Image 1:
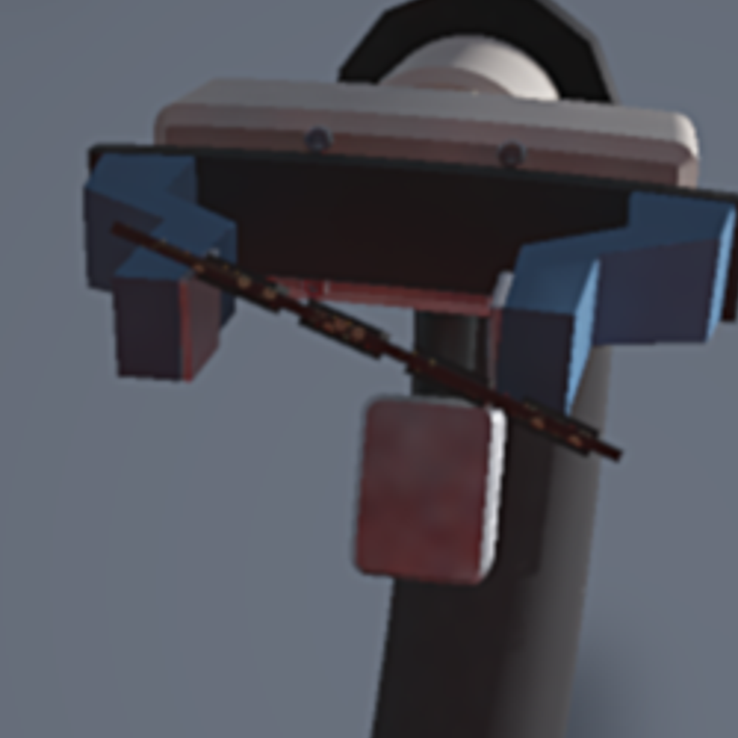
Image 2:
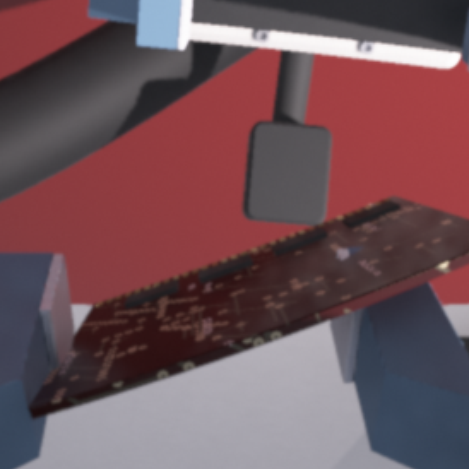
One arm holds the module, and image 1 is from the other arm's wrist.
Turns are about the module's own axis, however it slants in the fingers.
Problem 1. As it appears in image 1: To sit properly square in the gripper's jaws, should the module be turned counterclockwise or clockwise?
Counterclockwise
